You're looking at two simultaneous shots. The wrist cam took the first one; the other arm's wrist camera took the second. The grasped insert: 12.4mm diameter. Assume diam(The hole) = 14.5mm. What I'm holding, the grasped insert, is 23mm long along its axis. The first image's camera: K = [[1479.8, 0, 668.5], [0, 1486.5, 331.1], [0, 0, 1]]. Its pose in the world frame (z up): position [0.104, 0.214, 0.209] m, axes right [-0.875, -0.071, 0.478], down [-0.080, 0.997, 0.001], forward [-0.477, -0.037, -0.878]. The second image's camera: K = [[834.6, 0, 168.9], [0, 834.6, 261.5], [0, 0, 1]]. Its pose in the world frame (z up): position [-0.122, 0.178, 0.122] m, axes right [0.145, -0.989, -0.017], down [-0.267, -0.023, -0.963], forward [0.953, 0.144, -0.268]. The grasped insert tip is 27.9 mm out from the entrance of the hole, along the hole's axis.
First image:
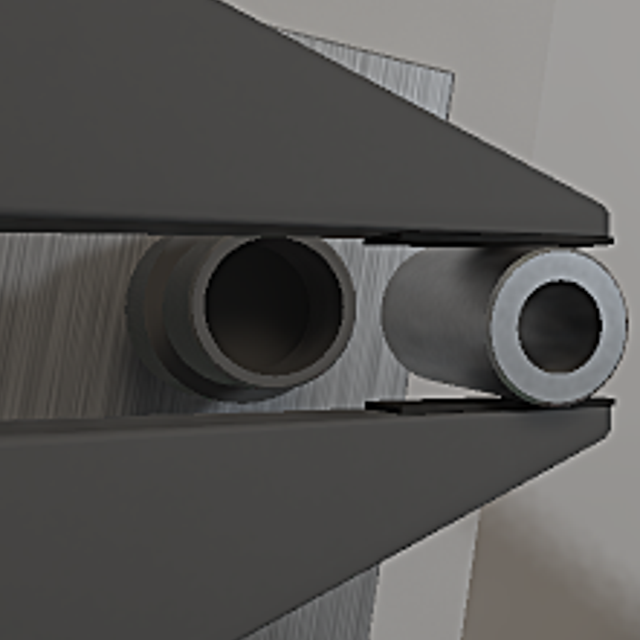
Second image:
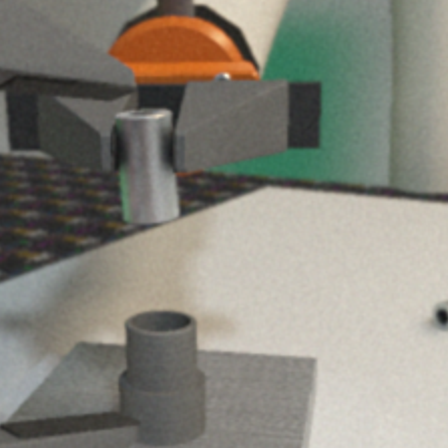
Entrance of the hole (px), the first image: [275, 306]
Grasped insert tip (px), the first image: [446, 313]
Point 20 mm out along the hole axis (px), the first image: [328, 303]
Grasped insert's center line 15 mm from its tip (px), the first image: [516, 322]
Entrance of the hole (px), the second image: [160, 321]
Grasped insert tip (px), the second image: [151, 216]
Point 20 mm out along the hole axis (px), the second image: [159, 241]
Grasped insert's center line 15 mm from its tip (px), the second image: [145, 150]
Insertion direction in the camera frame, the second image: [0.02, 0.96, 0.27]
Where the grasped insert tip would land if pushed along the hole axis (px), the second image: [154, 333]
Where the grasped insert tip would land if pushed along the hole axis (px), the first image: [356, 316]

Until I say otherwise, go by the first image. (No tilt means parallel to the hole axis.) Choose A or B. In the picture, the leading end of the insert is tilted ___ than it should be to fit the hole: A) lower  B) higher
B

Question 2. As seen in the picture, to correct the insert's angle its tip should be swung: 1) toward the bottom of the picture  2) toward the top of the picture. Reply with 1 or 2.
1

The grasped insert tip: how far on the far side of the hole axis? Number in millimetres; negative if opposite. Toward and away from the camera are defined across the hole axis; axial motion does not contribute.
8.5

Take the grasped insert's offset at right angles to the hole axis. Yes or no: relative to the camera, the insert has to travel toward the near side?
Yes

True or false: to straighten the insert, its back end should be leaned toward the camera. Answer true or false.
true

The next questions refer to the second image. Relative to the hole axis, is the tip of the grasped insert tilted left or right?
Right
